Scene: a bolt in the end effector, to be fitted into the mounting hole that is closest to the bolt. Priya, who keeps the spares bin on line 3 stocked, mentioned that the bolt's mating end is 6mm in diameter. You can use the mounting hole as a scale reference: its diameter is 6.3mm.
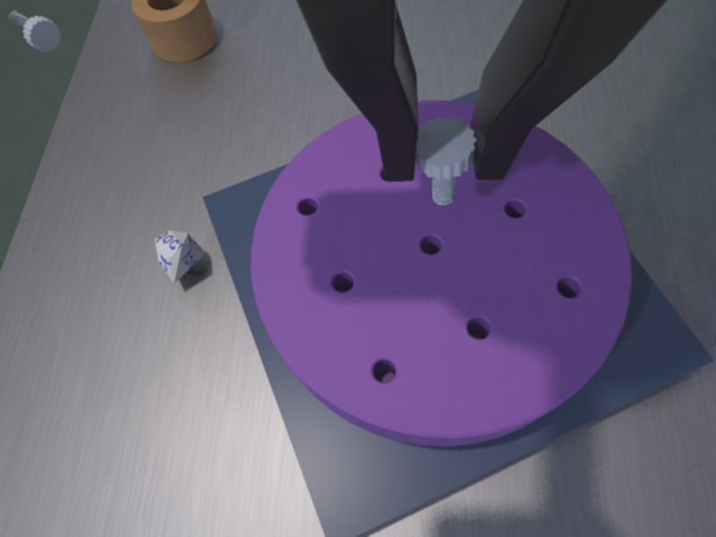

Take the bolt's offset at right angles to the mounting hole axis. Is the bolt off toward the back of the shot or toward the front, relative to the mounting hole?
Toward the back
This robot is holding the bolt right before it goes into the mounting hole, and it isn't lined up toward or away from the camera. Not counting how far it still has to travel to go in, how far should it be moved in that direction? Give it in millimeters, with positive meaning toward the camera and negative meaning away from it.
+6.5 mm
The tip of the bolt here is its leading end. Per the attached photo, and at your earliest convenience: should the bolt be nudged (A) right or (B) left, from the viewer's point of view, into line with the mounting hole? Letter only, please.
B
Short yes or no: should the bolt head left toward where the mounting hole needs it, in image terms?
Yes
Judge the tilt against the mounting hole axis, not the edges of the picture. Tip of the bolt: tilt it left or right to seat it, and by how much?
Left by 5°
